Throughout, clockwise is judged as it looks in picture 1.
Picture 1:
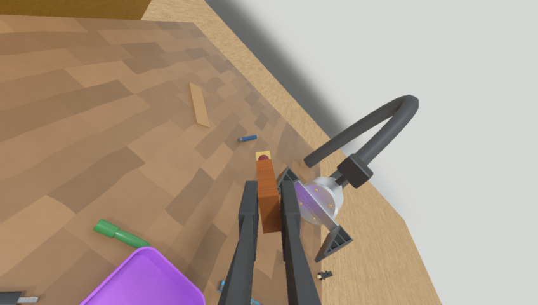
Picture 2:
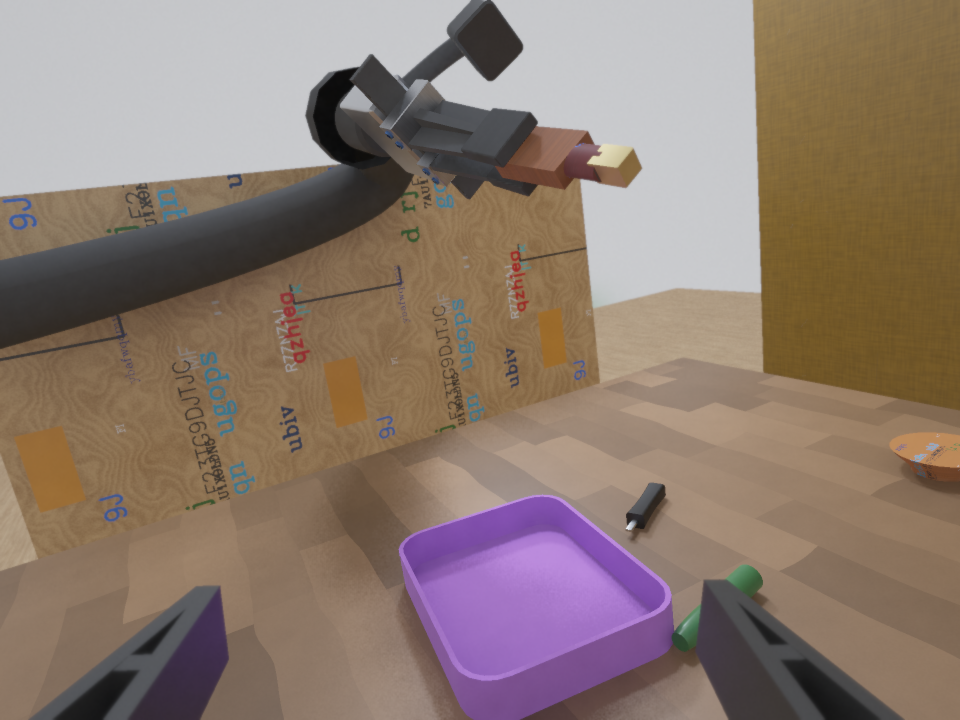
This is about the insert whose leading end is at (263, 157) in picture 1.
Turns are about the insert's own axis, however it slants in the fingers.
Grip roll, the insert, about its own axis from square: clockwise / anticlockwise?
anticlockwise
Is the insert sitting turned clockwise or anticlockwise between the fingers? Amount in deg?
anticlockwise, 6 degrees
